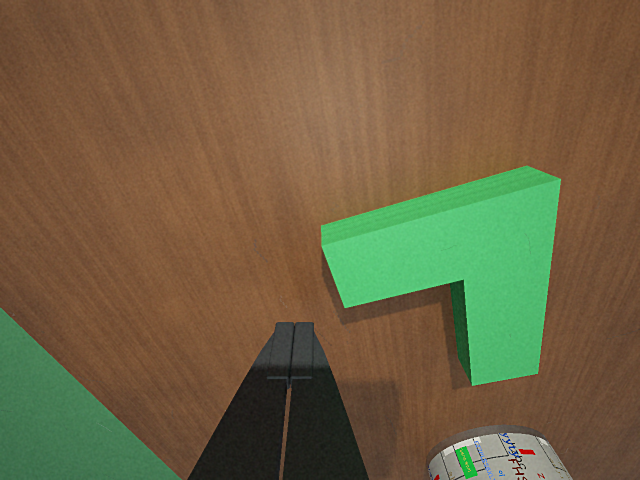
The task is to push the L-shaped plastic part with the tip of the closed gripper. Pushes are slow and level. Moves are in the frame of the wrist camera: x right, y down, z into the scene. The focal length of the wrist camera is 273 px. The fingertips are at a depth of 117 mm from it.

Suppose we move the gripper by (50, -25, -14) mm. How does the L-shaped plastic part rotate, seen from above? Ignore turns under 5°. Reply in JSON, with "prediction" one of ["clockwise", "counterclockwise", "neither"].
{"prediction": "clockwise"}

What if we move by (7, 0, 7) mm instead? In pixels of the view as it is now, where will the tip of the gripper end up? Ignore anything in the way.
(311, 322)

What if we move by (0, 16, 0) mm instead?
(295, 365)
